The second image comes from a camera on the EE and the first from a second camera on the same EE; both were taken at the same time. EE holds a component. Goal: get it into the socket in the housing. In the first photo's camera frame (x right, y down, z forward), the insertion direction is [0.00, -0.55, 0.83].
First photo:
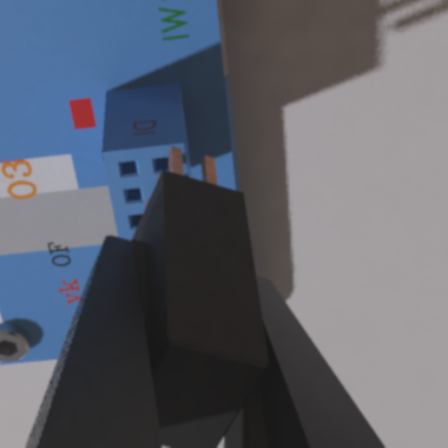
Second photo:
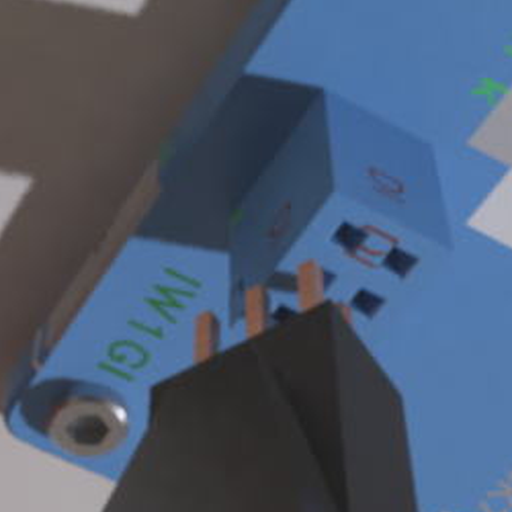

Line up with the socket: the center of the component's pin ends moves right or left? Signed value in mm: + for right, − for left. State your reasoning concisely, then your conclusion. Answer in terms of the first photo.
Tip at x=179, y=182, socket at x=150, y=193
Gap along the axis ≈ 1.7 mm
Pushed straight in, it lands at x=178, y=172
Its miss has a component of 29.0 px right
Scale that way ≈ 9.59 px/mm
Offset = 29.0 / 9.59 = 3.0 mm
=> -3.0

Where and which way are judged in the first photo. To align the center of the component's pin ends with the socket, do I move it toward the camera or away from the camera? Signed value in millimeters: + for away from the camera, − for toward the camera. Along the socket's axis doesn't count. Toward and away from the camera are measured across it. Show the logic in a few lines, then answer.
The first photo: tip at x=179, y=182, socket at x=150, y=193
The second photo: tip at x=273, y=313, socket at x=339, y=292
Let g be the gap along the axis, d the offset away from the first photo's camera, and s the offset to the right in the first photo
s ≈ 3.0 mm
In the first photo it looks -1.1 mm out along the axis: 0.6 g + 0.8 d - 0.02 s = -1.1
In the second photo it looks 0.9 mm out along the axis: 0.6 g - 0.59 d - 0.55 s = 0.9
Solving: g = 1.7 mm, d = -2.6 mm
=> 2.6

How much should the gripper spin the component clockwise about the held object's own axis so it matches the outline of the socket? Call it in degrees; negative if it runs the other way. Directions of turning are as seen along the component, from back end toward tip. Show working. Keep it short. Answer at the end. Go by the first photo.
Across its tip, its midline runs from x=158, y=176 to x=199, y=188
Matched to the socket, that would run from x=157, y=185 to x=201, y=180
So it's rolled about 27° clockwise
=> -27
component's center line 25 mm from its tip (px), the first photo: x=189, y=370
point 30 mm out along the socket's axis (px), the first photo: x=152, y=426
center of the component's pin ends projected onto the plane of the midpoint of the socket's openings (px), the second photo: x=272, y=296

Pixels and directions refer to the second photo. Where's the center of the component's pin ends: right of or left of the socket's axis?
left

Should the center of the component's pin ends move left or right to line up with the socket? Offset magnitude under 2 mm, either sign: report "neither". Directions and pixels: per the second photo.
right
